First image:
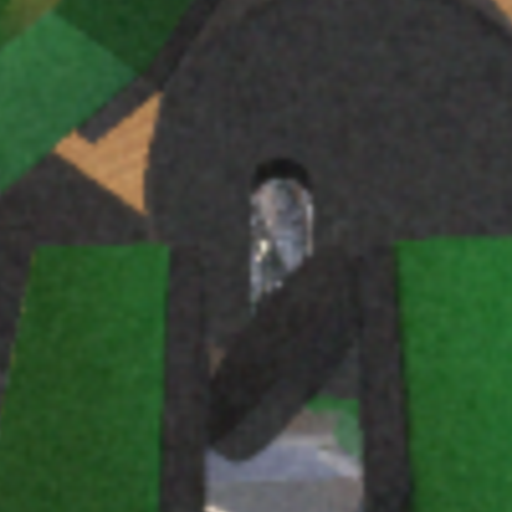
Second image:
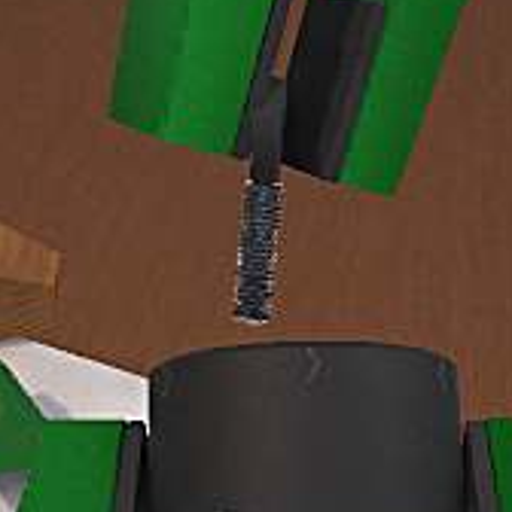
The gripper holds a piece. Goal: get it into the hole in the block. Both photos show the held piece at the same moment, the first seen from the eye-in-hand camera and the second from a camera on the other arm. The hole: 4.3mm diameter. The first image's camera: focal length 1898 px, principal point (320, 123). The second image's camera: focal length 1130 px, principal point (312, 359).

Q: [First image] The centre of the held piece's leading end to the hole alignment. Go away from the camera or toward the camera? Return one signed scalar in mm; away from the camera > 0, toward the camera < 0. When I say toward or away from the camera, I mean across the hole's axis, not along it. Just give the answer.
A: 0.0
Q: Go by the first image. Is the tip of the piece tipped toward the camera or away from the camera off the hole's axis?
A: Toward
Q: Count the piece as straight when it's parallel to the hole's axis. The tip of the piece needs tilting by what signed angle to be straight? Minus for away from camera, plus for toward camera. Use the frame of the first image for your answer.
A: -11.4°
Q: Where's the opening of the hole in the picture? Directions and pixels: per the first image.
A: (280, 187)
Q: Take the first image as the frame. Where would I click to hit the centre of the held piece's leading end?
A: (281, 204)
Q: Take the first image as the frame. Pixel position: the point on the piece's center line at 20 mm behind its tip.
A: (284, 368)
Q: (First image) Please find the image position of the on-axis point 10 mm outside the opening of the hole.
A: (281, 230)
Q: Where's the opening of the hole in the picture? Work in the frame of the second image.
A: (250, 366)
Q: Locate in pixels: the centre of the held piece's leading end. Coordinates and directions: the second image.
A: (250, 323)
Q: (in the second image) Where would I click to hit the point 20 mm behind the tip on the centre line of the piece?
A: (270, 120)
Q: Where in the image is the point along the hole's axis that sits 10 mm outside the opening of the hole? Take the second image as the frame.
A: (249, 265)
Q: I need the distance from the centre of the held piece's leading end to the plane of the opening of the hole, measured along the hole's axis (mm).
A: 4.3 mm
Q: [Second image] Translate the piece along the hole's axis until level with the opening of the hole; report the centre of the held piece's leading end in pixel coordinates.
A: (251, 366)
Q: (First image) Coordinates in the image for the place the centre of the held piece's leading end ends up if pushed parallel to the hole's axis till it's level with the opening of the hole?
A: (281, 186)
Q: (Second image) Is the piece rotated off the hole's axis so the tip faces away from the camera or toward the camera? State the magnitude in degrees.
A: Away, 9.3°
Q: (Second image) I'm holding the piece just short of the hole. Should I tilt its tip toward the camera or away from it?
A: Toward the camera.
